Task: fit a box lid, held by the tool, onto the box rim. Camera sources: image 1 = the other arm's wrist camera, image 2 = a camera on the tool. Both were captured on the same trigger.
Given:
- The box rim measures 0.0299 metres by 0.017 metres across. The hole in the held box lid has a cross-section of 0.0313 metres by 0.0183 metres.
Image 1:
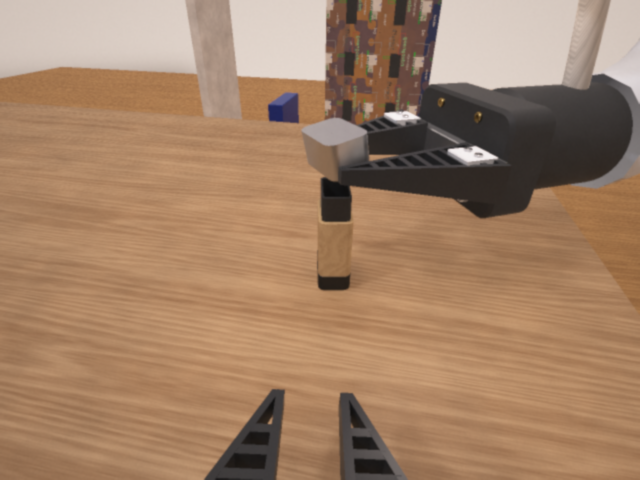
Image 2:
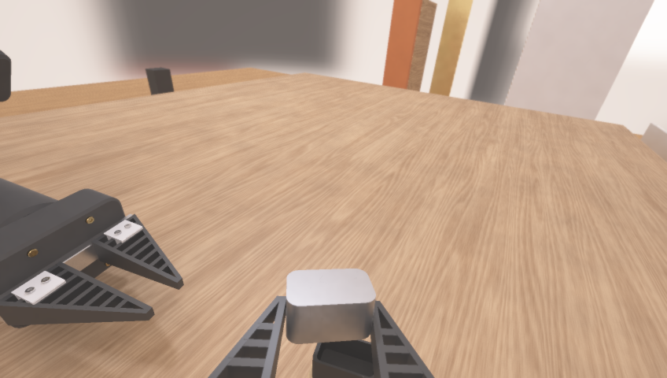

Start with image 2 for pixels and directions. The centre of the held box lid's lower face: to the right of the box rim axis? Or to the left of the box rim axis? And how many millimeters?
11 mm left
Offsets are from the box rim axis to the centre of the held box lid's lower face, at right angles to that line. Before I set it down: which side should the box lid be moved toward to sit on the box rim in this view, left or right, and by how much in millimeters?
Right, 11 millimeters
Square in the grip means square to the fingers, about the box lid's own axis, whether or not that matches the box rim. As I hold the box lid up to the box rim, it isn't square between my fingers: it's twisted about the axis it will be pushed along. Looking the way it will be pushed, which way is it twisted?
Counterclockwise
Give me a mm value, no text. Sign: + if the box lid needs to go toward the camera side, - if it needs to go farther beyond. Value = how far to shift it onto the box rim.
2
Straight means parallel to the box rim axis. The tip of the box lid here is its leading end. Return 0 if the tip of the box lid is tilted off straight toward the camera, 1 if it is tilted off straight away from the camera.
0
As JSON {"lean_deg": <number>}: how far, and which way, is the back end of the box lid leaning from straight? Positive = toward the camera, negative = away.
{"lean_deg": -11}
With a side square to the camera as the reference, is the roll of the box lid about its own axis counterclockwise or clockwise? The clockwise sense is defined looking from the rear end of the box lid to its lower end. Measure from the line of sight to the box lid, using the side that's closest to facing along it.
Counterclockwise
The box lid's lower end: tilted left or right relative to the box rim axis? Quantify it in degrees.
1 deg right
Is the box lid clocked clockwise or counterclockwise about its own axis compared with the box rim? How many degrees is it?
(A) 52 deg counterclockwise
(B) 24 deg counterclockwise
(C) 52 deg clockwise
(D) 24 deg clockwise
B
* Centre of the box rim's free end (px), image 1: (335, 187)
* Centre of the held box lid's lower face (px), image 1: (337, 164)
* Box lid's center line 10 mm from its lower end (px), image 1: (335, 147)
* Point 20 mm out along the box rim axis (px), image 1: (336, 153)
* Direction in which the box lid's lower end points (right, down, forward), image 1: [0.16, 0.78, 0.60]
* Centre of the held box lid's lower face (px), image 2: (327, 321)
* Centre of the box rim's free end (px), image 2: (347, 352)
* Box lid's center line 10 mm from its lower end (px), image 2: (328, 302)
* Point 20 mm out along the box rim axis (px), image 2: (351, 324)
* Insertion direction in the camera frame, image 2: [-0.07, 0.87, 0.49]
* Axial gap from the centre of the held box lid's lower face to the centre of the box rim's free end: 18 mm
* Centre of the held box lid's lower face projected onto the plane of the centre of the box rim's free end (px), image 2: (325, 345)
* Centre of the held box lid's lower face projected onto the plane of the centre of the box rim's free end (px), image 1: (336, 195)
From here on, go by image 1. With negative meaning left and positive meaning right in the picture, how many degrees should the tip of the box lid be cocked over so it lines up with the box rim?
-10°
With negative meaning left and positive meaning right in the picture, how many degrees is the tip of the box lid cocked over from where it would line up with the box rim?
10°
